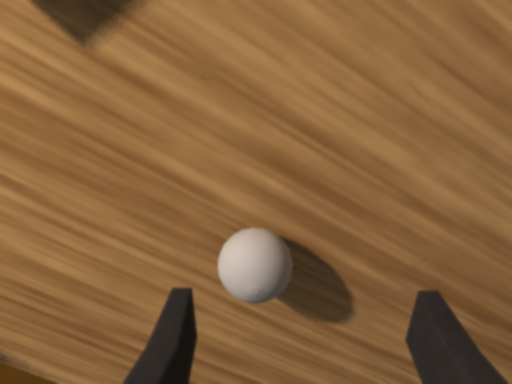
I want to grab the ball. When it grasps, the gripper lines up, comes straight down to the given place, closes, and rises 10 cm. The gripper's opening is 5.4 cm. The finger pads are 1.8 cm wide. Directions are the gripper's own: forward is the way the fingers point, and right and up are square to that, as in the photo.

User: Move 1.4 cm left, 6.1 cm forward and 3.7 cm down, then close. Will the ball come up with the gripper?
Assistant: Yes
